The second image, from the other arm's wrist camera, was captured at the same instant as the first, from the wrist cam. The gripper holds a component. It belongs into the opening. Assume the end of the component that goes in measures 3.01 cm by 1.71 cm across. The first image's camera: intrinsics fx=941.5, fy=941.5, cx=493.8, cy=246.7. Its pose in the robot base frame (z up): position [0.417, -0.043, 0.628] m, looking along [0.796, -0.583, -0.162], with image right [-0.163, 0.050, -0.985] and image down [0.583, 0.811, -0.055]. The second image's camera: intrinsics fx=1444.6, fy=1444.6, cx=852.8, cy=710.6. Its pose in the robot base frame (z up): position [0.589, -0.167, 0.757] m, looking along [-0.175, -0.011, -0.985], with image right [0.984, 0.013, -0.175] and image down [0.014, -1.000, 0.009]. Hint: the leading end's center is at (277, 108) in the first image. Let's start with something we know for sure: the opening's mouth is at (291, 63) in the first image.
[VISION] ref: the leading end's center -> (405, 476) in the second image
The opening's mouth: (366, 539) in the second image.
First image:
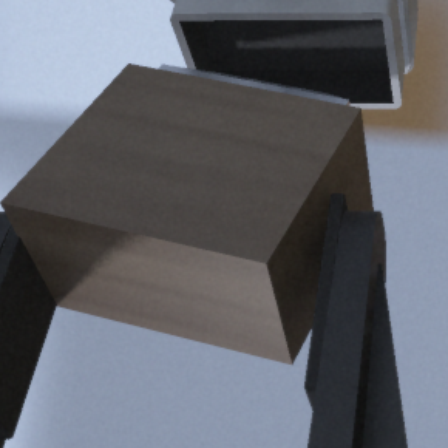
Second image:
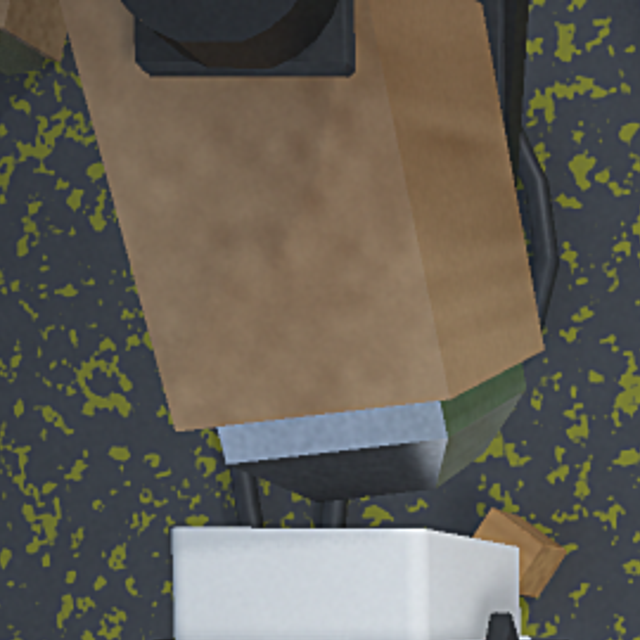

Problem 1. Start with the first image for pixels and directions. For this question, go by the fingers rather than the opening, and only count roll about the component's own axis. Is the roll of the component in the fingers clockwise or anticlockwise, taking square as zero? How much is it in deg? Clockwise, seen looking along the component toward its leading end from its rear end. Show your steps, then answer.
Across its leading end, its midline runs from (227, 98) to (328, 117)
Square in the fingers, that would run from (227, 98) to (327, 117)
So it's rolled about 1° clockwise
Answer: 1 degree clockwise

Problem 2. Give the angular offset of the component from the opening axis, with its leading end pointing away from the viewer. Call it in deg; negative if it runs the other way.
1

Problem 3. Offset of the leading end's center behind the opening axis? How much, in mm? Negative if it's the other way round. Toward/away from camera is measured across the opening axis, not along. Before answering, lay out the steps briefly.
The first image: leading end at (277, 108), opening at (291, 63)
The second image: leading end at (405, 476), opening at (366, 539)
Let g be the gap along the axis, d the offset away from the first image's camera, and s the offset to the right in the first image
s ≈ -0.8 mm
In the first image it looks 7.2 mm out along the axis: 0.7 g + 0.72 d = 7.2
In the second image it looks 5.5 mm out along the axis: 1.0 g + 0.03 d - 0.04 s = 5.5
Solving: g = 5.3 mm, d = 4.8 mm
Answer: 4.8

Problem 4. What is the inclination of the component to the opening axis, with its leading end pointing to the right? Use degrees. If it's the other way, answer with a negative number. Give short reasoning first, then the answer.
Leading end at (277, 108)
30 mm back along its center line: (182, 241)
If it were straight, that would be at (246, 263)
The difference has a component of 66.8 px to the left
At about 7.58 px/mm, that's 66.8 / 7.58 = 8.8 mm
Its rear end leans asin(8.8 / 30) = 17° that way, so its leading end points to the right
Answer: 17

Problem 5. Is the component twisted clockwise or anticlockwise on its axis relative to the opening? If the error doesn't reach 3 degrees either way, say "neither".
neither

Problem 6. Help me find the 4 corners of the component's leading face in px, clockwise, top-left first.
(220, 73), (324, 92), (331, 142), (233, 122)

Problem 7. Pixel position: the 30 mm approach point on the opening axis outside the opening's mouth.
(262, 214)

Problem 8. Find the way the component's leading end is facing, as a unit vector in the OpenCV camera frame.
[0.28, -0.70, 0.65]

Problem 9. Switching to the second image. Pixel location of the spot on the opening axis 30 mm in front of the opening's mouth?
(359, 195)

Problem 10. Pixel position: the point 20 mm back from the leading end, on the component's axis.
(352, 236)

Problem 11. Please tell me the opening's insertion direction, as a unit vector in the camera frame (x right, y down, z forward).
[0.00, 1.00, 0.07]

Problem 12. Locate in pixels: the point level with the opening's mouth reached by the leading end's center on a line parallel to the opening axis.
(406, 537)

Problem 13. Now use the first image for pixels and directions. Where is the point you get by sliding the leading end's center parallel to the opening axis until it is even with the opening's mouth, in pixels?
(281, 84)
